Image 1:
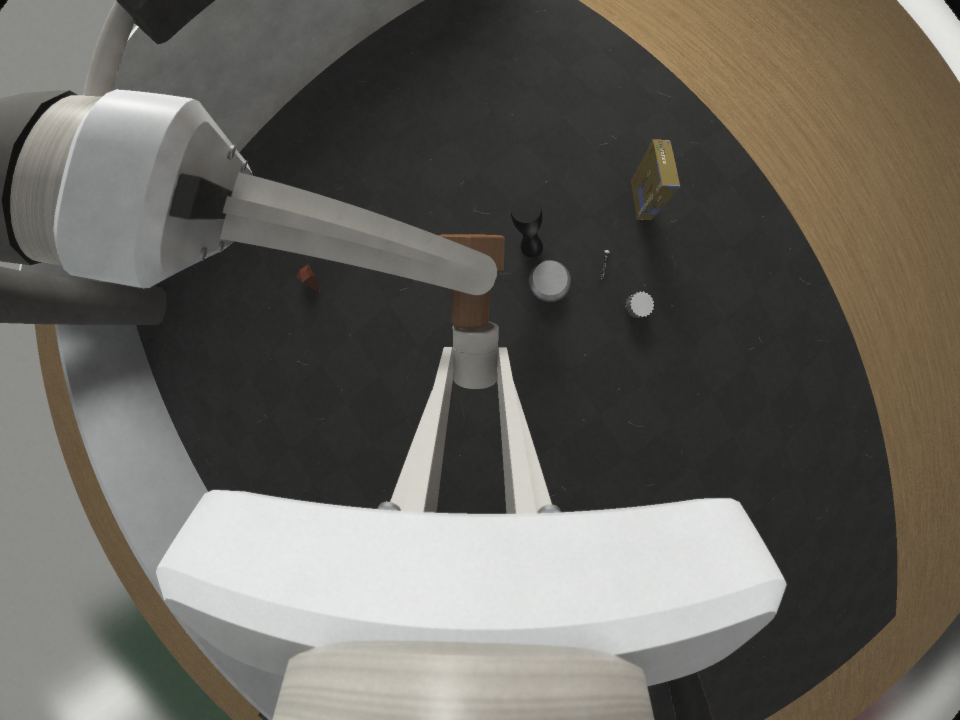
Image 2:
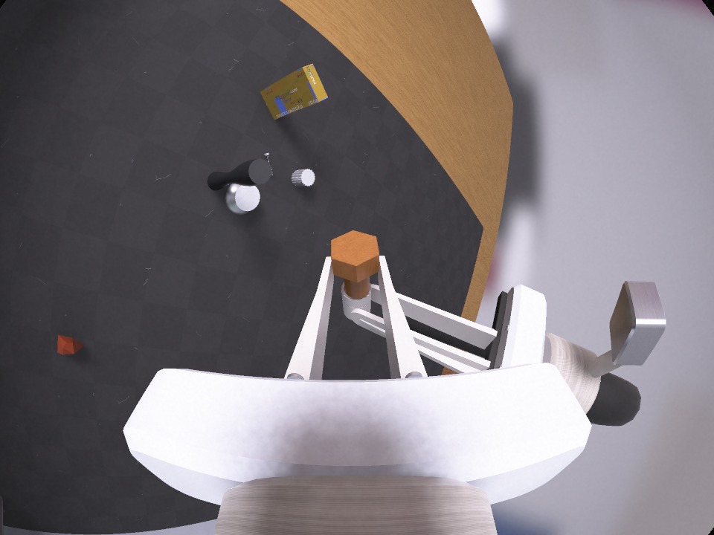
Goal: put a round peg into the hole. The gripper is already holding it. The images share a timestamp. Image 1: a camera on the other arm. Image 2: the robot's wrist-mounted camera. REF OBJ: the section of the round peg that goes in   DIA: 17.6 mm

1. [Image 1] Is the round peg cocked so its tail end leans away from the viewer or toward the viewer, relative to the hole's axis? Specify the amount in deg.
2° away

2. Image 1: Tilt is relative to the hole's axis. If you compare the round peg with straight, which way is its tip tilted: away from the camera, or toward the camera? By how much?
Toward the camera, 2 degrees

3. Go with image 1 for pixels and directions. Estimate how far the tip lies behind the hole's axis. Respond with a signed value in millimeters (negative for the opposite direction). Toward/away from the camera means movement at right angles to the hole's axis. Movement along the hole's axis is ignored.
-2.5

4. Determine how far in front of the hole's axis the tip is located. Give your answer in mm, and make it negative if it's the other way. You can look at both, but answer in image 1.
2.5
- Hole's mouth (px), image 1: [475, 326]
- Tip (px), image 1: [469, 325]
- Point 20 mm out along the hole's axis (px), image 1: [475, 285]
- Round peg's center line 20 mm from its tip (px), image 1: [470, 283]
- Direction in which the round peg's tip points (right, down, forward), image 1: [-0.02, 0.93, 0.37]
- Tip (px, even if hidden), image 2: [357, 290]
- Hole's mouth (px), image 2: [356, 287]
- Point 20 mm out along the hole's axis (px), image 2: [355, 269]
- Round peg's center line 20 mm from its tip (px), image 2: [356, 271]
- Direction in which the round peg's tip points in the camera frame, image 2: [0.06, 0.69, 0.72]
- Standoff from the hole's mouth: 1.2 mm
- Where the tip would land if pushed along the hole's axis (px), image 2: [357, 291]
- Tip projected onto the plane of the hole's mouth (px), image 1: [469, 327]

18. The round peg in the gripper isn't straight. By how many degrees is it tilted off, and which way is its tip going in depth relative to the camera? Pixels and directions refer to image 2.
2°, tip toward the camera

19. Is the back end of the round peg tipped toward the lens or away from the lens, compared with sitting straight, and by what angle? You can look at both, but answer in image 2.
Away from the lens, 2°
